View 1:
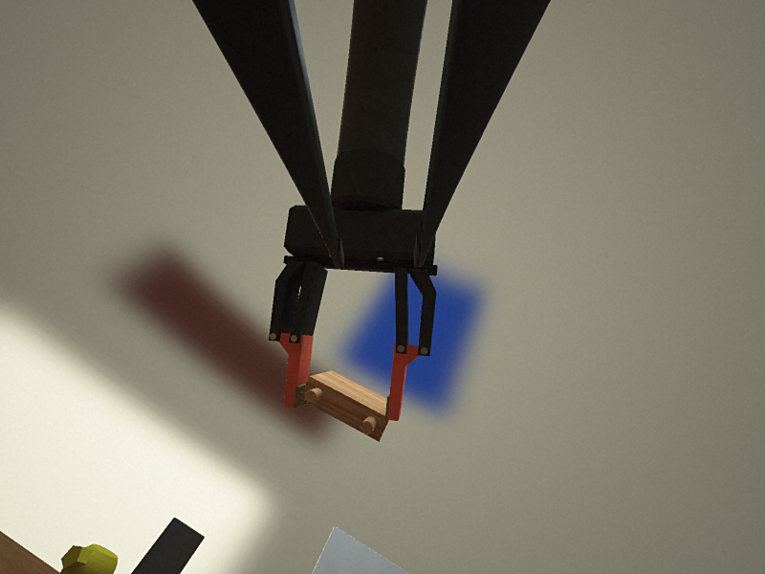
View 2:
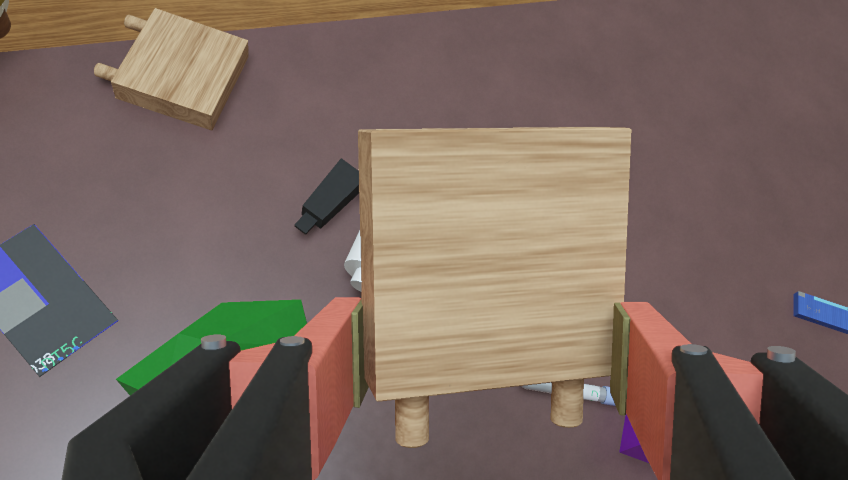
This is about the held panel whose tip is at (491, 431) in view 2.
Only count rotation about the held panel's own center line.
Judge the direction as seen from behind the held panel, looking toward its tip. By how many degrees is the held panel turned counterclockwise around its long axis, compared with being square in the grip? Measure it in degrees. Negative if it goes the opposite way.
20
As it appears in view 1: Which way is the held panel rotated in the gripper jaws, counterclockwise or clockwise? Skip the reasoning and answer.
Clockwise
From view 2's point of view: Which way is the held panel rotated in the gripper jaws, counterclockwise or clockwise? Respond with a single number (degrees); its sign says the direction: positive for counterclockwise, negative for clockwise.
20
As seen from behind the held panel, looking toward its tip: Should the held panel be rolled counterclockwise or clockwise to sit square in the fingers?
Clockwise
